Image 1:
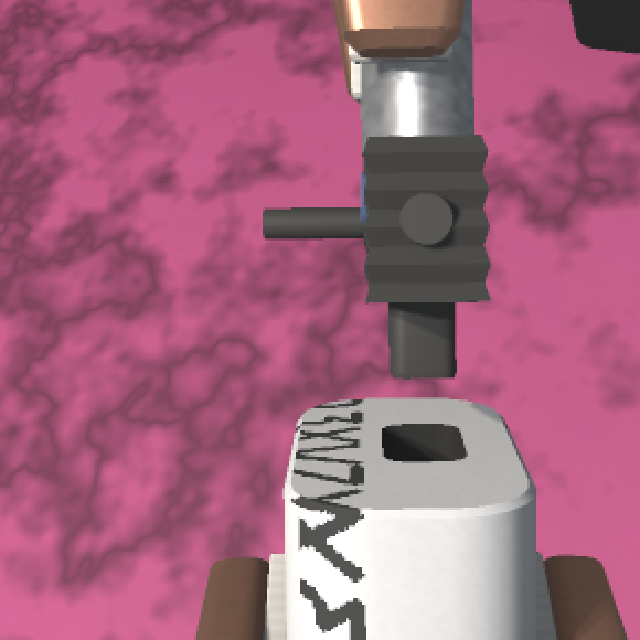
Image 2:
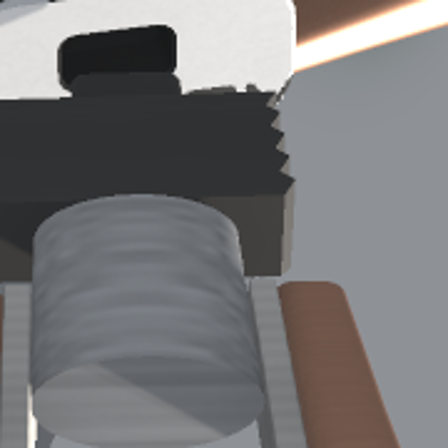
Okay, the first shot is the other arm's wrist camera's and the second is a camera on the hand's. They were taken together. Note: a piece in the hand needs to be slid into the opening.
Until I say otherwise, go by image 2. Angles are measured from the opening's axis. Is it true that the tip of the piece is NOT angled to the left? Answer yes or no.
yes
